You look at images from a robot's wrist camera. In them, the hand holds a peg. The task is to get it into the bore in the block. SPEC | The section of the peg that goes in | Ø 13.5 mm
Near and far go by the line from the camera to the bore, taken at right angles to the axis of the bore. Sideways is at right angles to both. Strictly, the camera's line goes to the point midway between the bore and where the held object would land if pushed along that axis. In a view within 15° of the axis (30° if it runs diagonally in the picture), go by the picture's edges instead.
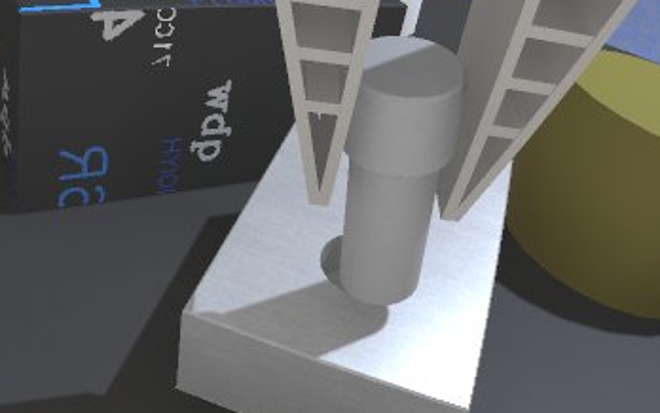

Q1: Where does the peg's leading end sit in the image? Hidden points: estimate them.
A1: x=378, y=282
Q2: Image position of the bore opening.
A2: x=363, y=264
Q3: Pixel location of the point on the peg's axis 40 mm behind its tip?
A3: x=404, y=84
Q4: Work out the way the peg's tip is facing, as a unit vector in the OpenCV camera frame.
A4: [0.04, 0.78, 0.63]
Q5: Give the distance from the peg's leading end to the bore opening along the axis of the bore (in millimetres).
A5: 3.6 mm
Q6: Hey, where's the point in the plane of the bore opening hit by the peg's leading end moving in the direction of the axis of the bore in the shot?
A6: x=373, y=296
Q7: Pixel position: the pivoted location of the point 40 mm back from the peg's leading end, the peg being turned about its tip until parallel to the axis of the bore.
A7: x=440, y=86
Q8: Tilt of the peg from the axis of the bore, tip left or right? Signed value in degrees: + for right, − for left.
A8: +7.0
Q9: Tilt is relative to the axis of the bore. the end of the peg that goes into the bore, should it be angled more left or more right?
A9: left
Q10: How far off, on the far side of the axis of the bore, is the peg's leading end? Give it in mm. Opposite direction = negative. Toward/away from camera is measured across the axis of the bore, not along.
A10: -6.7
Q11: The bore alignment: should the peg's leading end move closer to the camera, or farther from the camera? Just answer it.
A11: Farther
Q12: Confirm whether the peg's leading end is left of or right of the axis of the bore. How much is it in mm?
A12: Right, 3.5 mm
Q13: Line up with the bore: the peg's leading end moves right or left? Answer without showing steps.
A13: Left
